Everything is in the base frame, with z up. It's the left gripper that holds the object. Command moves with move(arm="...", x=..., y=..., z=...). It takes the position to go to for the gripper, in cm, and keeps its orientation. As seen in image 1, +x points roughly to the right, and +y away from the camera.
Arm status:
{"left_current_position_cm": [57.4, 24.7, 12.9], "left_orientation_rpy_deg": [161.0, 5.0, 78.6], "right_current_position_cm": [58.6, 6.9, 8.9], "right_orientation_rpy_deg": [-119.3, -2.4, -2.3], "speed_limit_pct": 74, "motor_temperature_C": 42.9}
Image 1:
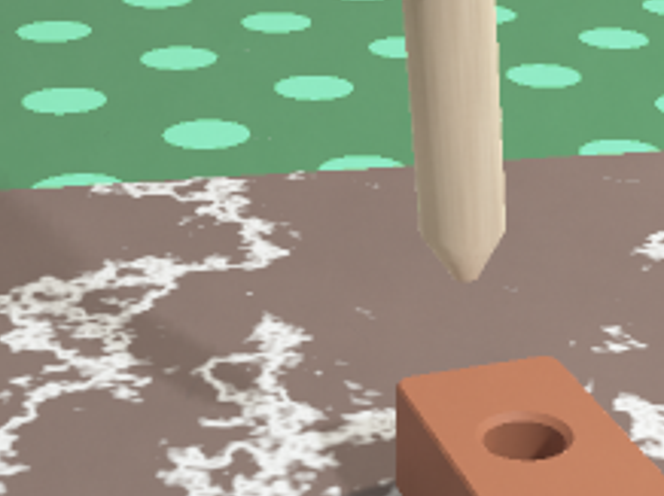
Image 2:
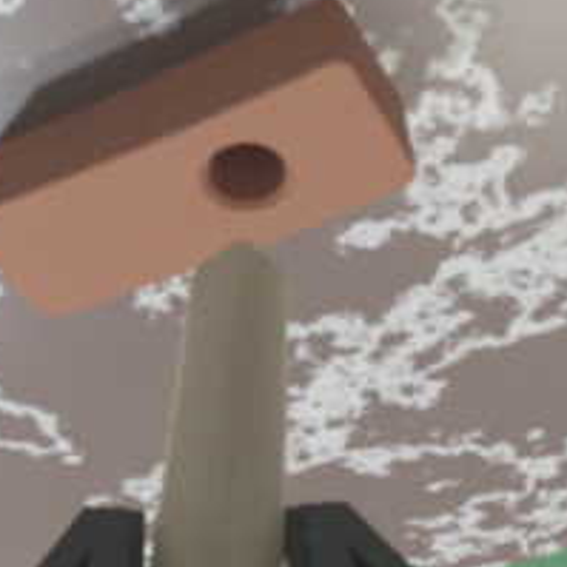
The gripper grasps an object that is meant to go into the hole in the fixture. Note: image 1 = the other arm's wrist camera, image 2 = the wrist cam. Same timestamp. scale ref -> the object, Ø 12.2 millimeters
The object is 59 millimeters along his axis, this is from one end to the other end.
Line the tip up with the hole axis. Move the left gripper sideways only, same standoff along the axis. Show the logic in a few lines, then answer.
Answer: Now at [57.4, 24.7, 12.9]
Move by [0.9, -0.1, 0.0]
x: 57.4 + 0.9 = 58.3
y: 24.7 - 0.1 = 24.6
z: 12.9 + 0.0 = 12.9
=> move(arm="left", x=58.3, y=24.6, z=12.9)
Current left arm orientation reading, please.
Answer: [161.0, 5.0, 78.6]
